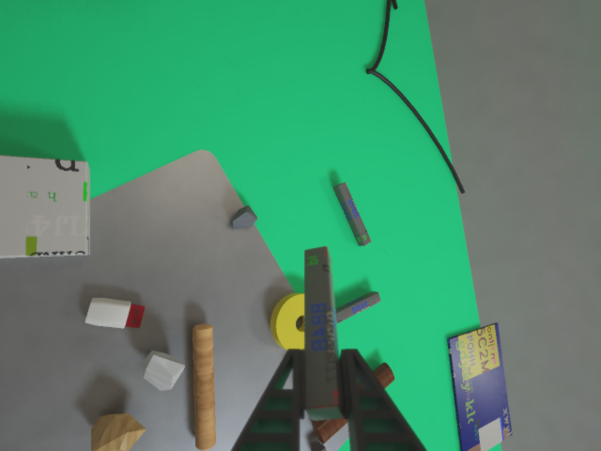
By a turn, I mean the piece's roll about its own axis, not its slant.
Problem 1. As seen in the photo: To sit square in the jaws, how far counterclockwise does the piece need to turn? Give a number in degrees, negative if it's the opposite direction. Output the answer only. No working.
-15
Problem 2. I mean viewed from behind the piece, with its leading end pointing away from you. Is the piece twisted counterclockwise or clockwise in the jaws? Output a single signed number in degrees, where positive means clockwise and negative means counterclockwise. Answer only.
-15
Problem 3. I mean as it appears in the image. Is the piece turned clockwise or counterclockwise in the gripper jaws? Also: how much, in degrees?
counterclockwise, 15°
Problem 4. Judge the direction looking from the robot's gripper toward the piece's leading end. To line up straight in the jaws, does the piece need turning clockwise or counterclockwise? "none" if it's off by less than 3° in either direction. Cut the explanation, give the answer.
clockwise
